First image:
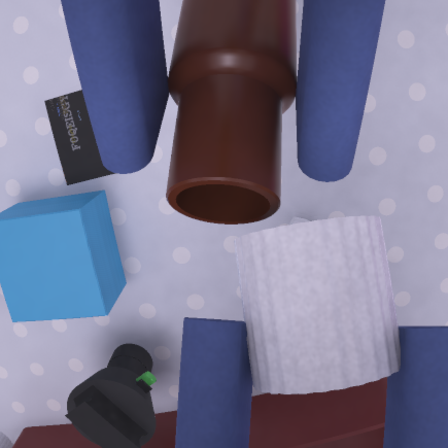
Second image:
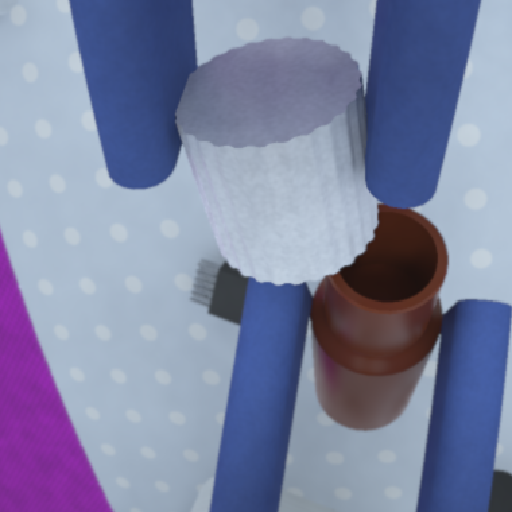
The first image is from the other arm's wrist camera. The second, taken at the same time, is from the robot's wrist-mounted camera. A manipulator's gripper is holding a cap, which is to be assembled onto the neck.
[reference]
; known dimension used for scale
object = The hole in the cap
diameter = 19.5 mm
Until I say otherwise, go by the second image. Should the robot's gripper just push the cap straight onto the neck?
Not yet. Tilt the cap's rear end 8 degrees right and 14 degrees towards the camera, pivoting on its leading end. Move the cap 13 mm right and 3 mm towards the camera. Then guide it straight on.
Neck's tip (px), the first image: [222, 204]
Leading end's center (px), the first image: [307, 231]
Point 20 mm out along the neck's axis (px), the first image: [214, 333]
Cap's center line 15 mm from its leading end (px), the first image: [321, 326]
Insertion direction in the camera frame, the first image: [0.03, -0.86, 0.50]
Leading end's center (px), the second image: [296, 220]
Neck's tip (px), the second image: [386, 255]
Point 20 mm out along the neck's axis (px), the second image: [399, 176]
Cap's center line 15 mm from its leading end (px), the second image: [277, 138]
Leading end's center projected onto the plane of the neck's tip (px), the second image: [297, 232]
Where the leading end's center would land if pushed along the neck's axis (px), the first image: [307, 211]
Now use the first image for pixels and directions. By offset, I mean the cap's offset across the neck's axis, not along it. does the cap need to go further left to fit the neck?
yes
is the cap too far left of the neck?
no
